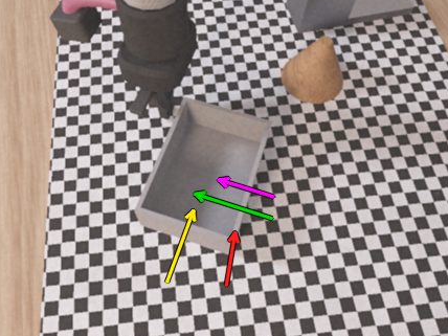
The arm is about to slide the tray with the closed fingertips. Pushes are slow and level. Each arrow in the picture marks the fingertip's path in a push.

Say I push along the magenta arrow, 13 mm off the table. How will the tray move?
It slides along with almost no turn.
